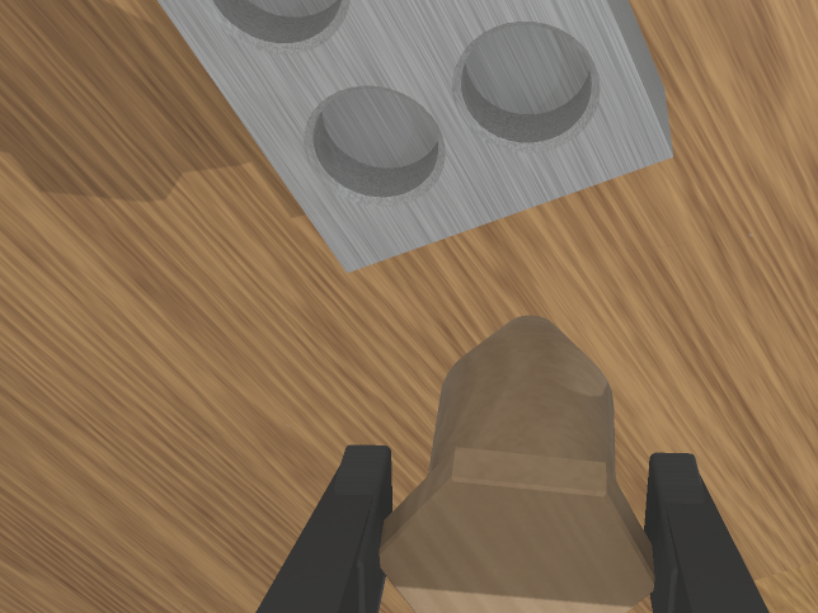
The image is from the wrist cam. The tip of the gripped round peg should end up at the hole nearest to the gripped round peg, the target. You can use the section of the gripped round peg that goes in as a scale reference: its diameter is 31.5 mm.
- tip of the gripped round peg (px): (530,340)
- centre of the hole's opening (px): (526,90)
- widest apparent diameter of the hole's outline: 131 px
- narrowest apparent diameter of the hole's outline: 117 px
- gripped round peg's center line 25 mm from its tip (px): (525,427)
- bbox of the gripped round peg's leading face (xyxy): [499, 315, 561, 364]
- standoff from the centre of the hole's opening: 82 mm
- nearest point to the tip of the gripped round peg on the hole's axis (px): (514,302)
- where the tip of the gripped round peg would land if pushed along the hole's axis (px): (538,123)

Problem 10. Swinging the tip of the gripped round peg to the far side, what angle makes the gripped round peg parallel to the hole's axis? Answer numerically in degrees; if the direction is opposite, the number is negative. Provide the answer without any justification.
-3

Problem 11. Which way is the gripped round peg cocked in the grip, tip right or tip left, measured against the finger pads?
right

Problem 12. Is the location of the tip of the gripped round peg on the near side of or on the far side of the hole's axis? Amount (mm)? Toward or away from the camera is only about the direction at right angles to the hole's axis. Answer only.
9 mm to the far side

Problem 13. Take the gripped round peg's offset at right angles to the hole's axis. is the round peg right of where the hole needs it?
yes

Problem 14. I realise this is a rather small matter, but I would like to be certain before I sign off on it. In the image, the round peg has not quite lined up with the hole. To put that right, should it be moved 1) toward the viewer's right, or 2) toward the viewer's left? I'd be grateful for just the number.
2

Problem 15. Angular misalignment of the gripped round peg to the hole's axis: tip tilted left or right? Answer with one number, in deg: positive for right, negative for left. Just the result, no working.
1
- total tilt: 3°
